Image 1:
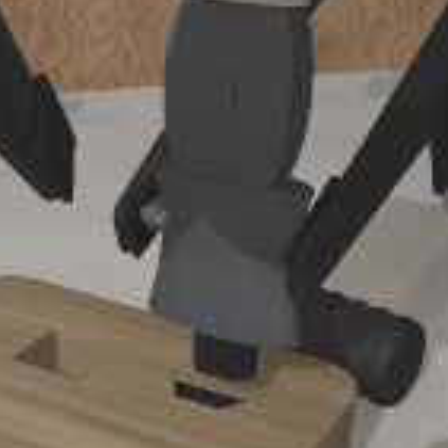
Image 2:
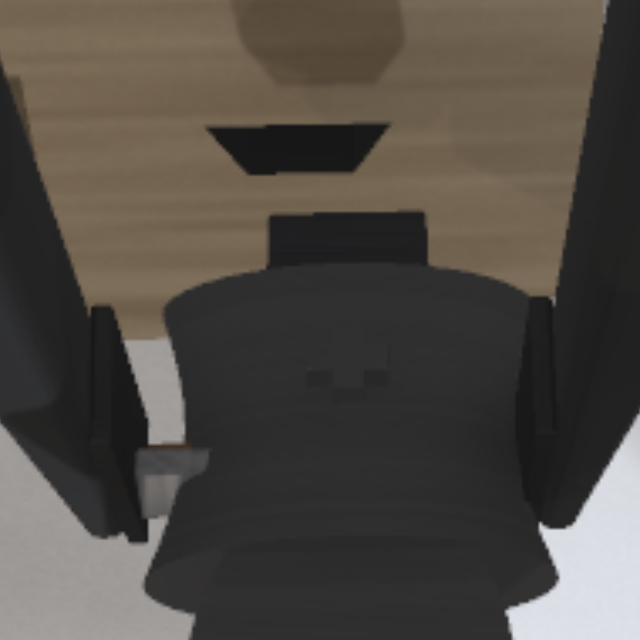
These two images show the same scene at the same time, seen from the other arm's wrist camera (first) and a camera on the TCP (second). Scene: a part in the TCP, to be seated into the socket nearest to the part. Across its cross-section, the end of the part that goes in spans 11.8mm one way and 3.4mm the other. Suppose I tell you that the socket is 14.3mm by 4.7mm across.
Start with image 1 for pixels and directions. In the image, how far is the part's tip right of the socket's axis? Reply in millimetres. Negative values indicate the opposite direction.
2.3
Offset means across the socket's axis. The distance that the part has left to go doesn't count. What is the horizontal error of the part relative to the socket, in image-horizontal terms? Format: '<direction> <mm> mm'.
right 2.3 mm
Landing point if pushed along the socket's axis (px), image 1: (217, 407)
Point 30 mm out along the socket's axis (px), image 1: (212, 230)
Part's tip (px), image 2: (347, 228)
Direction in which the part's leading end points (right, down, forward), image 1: [-0.08, 0.92, 0.38]
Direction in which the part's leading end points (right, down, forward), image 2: [-0.02, -0.79, 0.62]
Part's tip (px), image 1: (219, 372)
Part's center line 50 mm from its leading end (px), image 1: (238, 71)
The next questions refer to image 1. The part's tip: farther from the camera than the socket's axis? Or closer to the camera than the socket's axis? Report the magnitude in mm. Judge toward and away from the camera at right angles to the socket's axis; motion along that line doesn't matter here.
Closer, 3.5 mm
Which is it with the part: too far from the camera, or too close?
Too close to the camera, 3.5 mm.
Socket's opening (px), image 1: (203, 396)
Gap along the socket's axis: 6.6 mm
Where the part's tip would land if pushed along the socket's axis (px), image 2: (347, 171)
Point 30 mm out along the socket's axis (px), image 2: (295, 437)
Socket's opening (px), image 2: (299, 149)
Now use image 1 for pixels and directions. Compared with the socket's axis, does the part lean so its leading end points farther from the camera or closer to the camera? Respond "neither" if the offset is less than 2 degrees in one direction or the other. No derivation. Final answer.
neither
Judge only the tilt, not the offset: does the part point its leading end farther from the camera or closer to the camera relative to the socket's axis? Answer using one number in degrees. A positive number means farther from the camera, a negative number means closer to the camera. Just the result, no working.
0
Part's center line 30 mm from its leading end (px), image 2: (350, 532)
